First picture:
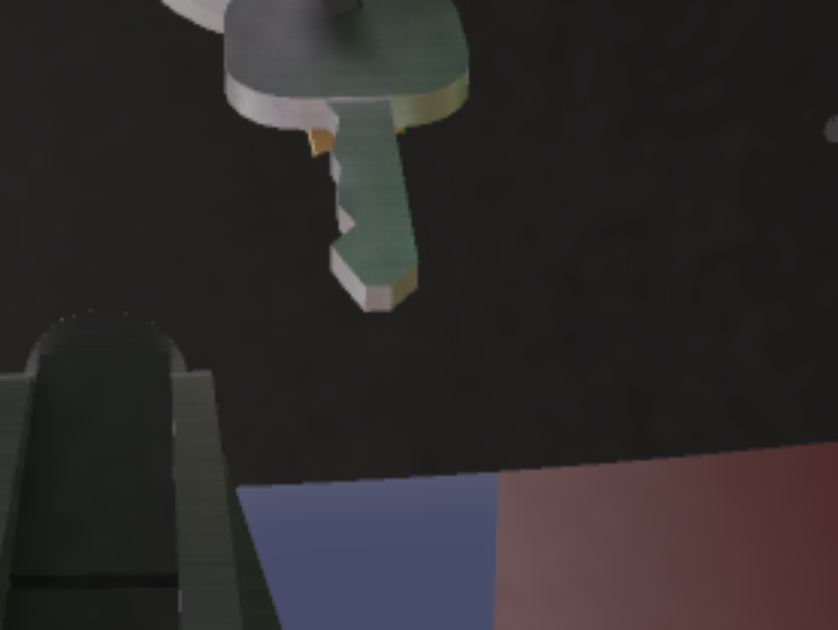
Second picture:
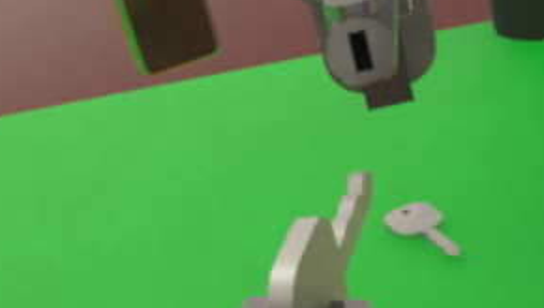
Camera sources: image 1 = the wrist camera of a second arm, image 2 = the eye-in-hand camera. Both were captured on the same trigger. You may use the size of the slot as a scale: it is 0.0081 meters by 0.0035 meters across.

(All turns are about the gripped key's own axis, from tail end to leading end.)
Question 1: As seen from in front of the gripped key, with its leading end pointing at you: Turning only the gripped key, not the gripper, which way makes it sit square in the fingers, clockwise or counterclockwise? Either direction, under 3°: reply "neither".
Counterclockwise

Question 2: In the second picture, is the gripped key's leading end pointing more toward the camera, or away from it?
Away

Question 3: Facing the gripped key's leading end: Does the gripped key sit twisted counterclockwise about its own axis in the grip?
No

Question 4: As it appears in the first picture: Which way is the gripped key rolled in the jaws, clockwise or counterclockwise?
Clockwise
